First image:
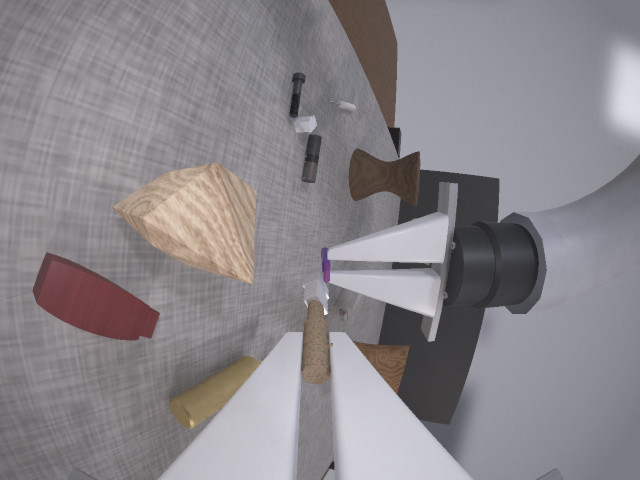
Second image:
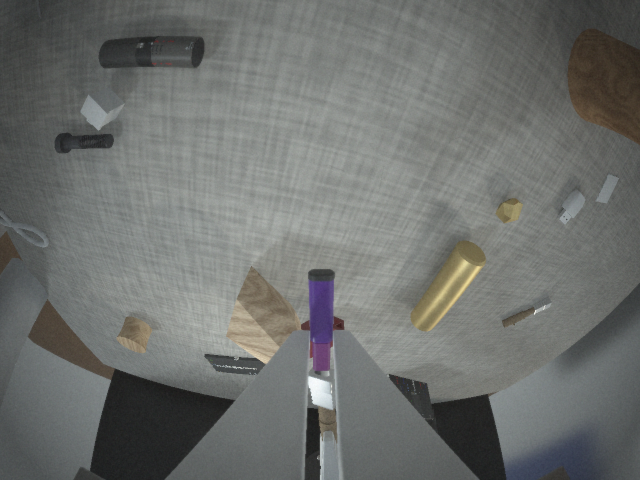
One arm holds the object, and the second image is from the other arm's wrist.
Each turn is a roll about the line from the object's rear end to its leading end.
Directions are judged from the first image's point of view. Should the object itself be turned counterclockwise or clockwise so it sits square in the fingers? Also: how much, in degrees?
clockwise, 27°

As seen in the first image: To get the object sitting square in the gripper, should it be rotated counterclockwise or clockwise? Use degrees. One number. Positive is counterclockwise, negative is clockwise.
-27
